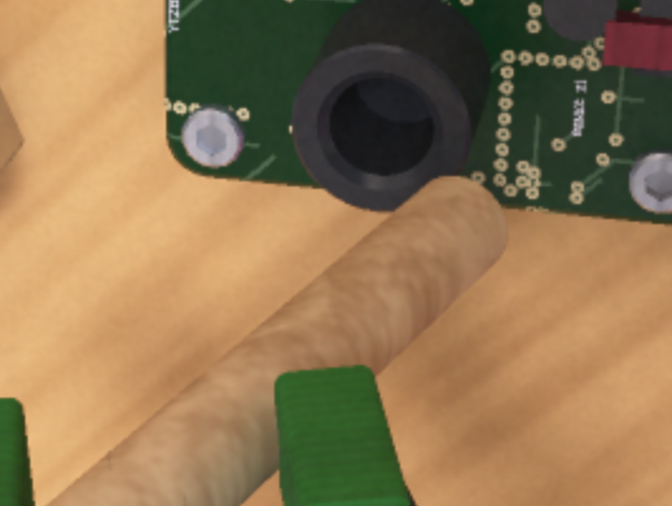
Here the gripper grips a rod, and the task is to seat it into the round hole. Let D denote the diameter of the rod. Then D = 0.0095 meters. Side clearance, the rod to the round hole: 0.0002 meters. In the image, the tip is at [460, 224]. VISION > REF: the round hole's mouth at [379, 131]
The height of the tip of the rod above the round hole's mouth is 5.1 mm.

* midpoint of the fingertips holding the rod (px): [153, 446]
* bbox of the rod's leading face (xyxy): [413, 175, 508, 271]
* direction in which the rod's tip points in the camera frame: [0.52, -0.40, 0.75]
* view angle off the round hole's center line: 25°
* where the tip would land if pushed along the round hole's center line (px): [467, 200]

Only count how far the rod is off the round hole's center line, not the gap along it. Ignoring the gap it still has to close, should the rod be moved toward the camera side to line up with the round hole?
Yes

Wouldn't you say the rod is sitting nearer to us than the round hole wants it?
No

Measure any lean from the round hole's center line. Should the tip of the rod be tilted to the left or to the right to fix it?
The tip should be tilted to the left.

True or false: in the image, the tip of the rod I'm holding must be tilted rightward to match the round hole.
False

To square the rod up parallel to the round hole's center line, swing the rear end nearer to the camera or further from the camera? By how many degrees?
nearer, 7°

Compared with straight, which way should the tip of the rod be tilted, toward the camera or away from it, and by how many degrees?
Away from the camera, 7°
